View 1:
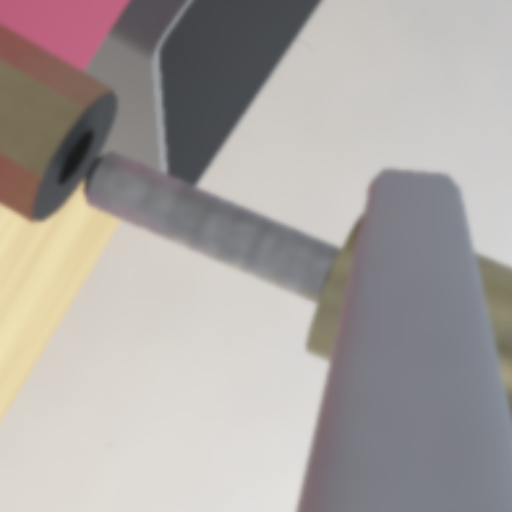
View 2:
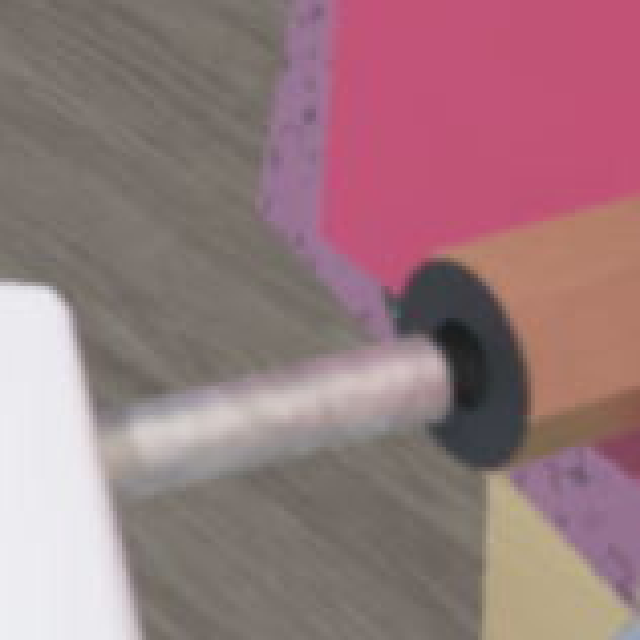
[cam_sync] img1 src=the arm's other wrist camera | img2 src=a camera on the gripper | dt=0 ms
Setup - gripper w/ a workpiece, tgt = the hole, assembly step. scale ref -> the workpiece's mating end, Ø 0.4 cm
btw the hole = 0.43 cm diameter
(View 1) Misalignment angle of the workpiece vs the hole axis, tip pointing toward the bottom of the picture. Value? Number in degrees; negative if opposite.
7
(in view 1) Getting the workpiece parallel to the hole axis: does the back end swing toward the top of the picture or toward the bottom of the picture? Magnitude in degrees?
7 deg down
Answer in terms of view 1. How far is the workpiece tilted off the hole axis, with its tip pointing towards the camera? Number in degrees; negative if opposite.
-2
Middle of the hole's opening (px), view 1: [75, 156]
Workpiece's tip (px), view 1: [92, 175]
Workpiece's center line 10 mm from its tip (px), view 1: [228, 233]
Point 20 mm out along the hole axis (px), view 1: [332, 307]
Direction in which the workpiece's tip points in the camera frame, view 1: [-0.92, -0.38, 0.11]
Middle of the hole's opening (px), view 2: [461, 364]
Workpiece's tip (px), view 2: [438, 374]
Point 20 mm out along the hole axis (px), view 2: [76, 480]
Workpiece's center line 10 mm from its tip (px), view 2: [236, 425]
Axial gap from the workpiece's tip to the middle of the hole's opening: 1.6 mm
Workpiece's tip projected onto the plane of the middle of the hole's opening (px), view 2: [468, 366]
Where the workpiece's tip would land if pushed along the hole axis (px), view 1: [72, 163]
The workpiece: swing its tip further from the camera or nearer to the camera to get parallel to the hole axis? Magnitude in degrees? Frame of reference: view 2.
7 deg further
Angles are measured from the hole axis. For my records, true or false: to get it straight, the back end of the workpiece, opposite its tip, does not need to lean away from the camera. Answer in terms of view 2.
True
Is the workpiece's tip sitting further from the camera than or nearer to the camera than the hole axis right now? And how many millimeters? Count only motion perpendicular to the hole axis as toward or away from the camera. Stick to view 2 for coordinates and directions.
0.5 mm nearer
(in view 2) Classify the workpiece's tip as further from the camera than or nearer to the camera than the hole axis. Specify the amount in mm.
0.5 mm nearer
